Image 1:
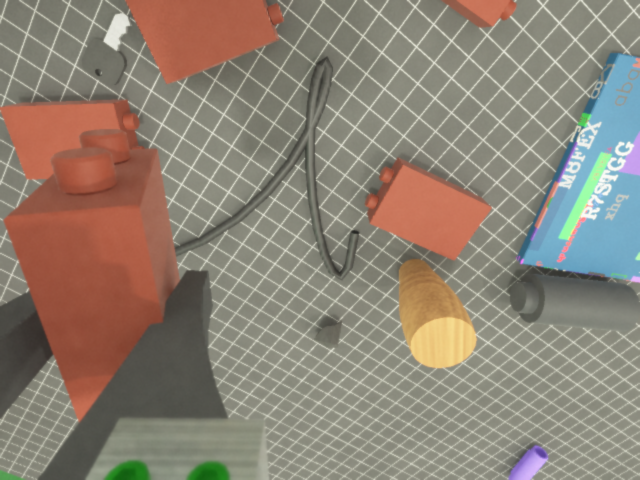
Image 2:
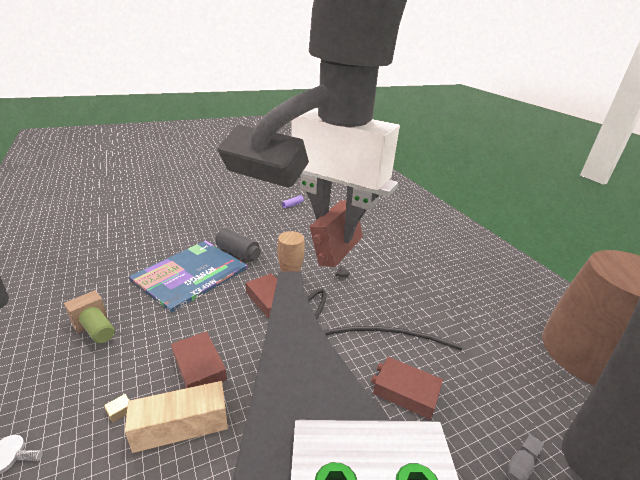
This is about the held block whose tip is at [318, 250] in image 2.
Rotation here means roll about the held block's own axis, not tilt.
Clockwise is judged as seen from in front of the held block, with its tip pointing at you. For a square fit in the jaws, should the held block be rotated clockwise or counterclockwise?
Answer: Clockwise

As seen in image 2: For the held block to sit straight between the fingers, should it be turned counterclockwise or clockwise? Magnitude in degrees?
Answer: Clockwise, 17°
